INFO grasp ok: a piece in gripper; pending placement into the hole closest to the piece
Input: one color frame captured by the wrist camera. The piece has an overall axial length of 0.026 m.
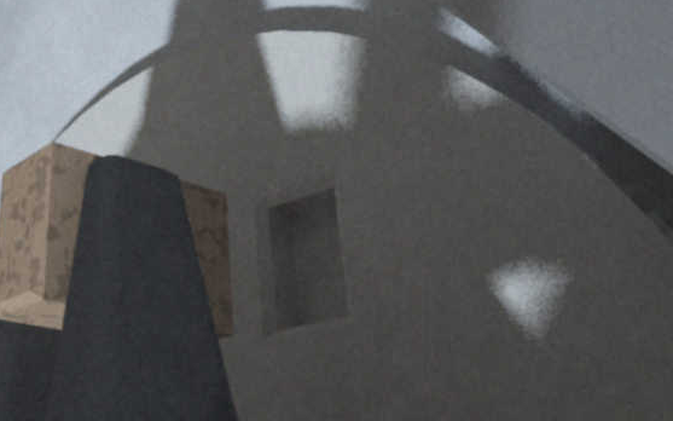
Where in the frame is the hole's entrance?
(299, 256)
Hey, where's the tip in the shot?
(206, 272)
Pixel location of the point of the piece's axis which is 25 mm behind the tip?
(26, 230)
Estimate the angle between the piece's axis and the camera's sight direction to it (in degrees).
50°
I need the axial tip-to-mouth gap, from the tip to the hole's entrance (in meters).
0.0267 m
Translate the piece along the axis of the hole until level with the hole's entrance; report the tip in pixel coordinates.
(340, 312)
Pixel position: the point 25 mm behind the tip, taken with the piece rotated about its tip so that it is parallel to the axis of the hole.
(38, 222)
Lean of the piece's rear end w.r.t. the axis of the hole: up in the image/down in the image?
Down
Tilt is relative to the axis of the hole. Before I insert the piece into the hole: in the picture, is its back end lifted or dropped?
Dropped
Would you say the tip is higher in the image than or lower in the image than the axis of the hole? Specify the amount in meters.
Lower, 0.0057 m
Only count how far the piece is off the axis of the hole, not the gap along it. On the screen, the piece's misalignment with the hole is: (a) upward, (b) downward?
(b) downward
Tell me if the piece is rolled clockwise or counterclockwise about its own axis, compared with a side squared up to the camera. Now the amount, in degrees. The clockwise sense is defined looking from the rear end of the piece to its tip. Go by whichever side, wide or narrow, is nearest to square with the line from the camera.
Counterclockwise, 21°
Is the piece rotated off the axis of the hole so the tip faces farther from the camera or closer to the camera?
Closer
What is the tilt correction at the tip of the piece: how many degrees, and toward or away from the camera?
5° away from the camera
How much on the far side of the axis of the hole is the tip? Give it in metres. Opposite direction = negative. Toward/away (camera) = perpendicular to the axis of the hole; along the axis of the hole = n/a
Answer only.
-0.0094
